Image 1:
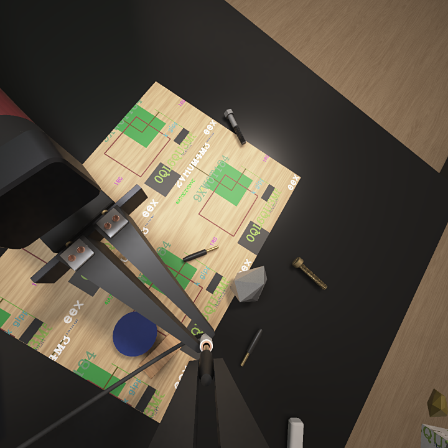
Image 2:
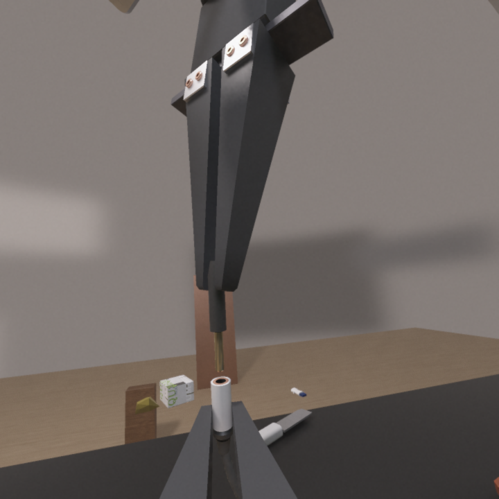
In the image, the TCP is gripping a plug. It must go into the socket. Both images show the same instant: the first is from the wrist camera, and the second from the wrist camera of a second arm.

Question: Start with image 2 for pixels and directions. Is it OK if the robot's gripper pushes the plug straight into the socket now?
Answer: Yes. It's lined up and straight, so guide it straight in.
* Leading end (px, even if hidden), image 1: (206, 347)
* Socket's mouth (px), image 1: (206, 346)
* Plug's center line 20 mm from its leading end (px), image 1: (206, 357)
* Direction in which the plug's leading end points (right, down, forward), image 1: [-0.08, 0.25, 0.97]
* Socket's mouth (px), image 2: (220, 381)
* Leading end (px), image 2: (219, 370)
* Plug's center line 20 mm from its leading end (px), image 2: (218, 325)
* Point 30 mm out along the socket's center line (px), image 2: (217, 313)
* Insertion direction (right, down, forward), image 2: [0.06, 1.00, -0.07]
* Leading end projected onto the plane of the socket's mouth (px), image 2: (220, 381)
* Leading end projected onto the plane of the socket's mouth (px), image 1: (206, 345)
